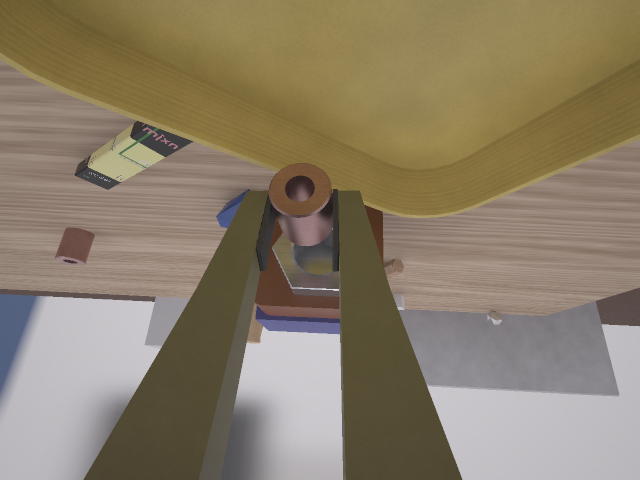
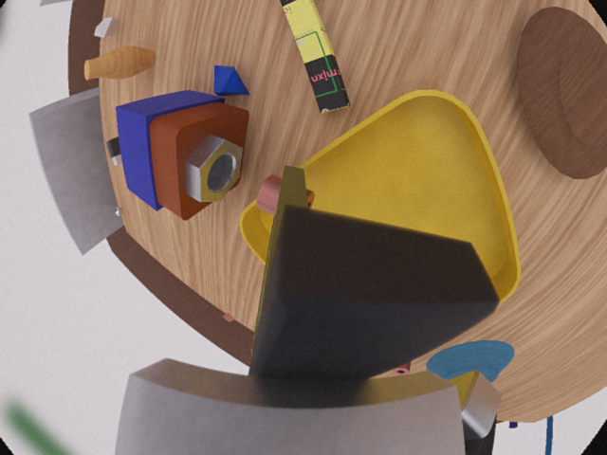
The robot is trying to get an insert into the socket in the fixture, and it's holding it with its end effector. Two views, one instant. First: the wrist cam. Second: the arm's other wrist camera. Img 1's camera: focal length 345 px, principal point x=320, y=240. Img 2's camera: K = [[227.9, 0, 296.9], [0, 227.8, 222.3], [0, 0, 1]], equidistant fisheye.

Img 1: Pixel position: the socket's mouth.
x=318, y=249
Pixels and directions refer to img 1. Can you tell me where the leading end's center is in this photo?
x=306, y=221
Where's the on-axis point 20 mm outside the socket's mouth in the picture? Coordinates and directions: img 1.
x=317, y=230
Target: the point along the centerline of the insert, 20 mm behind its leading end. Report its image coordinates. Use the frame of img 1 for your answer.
x=300, y=192
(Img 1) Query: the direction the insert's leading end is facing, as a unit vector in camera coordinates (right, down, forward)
[0.06, 0.38, 0.92]
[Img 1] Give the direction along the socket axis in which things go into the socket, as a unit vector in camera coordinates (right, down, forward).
[0.03, 0.38, 0.92]
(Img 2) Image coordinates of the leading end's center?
x=266, y=191
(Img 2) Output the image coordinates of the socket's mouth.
x=222, y=173
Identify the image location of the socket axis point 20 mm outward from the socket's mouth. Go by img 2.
x=249, y=186
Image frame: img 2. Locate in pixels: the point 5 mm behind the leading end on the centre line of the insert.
x=275, y=195
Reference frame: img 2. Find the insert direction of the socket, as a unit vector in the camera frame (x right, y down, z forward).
[-0.88, -0.44, 0.19]
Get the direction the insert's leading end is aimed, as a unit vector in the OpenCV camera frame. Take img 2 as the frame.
[-0.88, -0.42, 0.21]
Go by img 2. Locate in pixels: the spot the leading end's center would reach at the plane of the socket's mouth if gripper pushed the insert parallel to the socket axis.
x=220, y=169
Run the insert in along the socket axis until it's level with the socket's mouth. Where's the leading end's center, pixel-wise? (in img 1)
x=311, y=252
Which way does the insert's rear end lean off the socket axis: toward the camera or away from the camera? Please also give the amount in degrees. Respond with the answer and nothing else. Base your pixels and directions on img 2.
Toward, 1°
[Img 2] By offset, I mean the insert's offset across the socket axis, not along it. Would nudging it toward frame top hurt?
Yes
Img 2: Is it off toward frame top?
Yes
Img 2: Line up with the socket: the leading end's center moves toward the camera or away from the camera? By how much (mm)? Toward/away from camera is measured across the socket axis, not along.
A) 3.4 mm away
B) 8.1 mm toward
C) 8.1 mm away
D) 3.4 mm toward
A
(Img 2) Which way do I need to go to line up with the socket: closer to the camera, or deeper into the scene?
Deeper into the scene.
